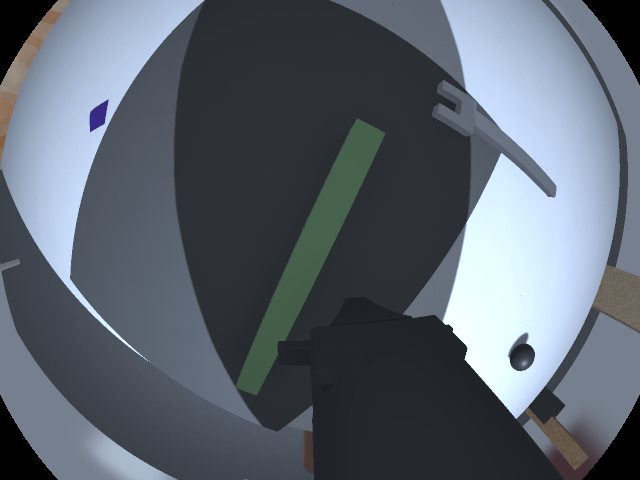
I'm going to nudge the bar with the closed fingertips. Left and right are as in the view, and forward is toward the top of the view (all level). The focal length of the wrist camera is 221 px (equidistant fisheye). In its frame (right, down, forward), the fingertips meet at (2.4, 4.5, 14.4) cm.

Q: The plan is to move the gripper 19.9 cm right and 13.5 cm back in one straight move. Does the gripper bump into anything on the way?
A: No

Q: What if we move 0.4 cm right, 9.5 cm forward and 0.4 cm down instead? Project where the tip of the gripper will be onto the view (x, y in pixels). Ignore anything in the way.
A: (363, 160)

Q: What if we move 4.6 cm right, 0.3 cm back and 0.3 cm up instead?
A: (416, 307)

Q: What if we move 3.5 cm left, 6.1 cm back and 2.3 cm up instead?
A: (304, 394)
